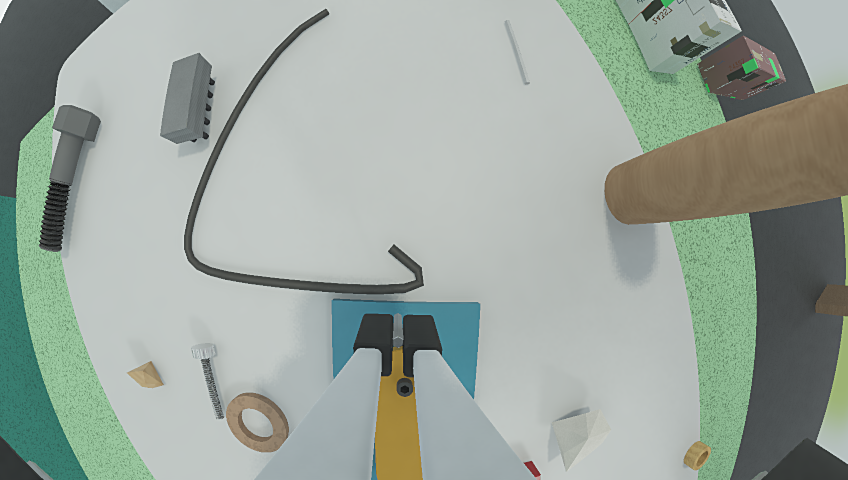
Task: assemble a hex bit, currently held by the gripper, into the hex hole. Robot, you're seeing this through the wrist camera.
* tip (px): (397, 317)
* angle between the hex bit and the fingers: 11.0°
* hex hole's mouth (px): (404, 389)

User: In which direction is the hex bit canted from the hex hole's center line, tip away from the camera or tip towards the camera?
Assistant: away
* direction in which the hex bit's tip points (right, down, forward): [-0.08, 0.08, 0.99]
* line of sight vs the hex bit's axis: 9.1°
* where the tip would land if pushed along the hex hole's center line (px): (397, 316)
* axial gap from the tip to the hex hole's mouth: 1 mm
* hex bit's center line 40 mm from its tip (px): (398, 340)

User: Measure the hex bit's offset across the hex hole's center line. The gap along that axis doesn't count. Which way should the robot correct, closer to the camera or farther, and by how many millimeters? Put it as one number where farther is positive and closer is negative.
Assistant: +31 mm

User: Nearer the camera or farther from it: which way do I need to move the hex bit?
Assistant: Farther from it.
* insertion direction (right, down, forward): [-0.07, 0.03, 1.00]

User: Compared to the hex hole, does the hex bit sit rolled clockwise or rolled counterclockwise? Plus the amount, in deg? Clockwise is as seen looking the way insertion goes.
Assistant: Can't tell exactly from this view: probably between 9.0° clockwise and 25.0° counterclockwise. A closer look or another angle would help.
